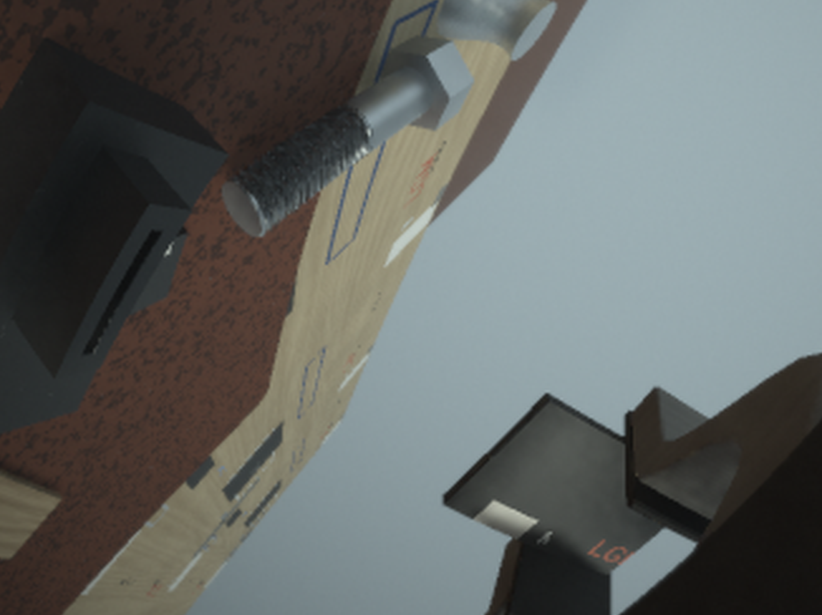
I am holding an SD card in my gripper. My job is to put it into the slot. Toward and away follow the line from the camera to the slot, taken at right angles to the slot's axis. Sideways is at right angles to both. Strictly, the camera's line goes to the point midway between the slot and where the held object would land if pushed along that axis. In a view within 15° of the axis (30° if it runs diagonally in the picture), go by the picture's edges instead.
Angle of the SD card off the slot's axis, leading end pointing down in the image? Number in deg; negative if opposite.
7
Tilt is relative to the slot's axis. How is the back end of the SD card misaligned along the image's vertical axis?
Tilted up
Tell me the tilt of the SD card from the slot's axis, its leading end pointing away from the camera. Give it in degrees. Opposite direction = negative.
-15
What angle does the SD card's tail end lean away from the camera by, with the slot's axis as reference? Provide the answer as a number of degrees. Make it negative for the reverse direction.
15
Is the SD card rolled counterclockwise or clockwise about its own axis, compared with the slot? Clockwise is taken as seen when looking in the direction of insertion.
counterclockwise
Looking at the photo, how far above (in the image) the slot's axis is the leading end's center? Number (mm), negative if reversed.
19
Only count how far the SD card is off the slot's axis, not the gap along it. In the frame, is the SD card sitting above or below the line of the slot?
Above
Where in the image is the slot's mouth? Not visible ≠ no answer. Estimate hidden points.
[119, 295]
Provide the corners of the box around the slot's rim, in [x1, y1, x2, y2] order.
[82, 230, 162, 355]
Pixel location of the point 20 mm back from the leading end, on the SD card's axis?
[600, 506]
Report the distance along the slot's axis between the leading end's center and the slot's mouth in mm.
55 mm
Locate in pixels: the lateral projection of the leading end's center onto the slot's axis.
[412, 558]
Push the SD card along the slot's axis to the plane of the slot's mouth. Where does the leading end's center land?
[197, 200]
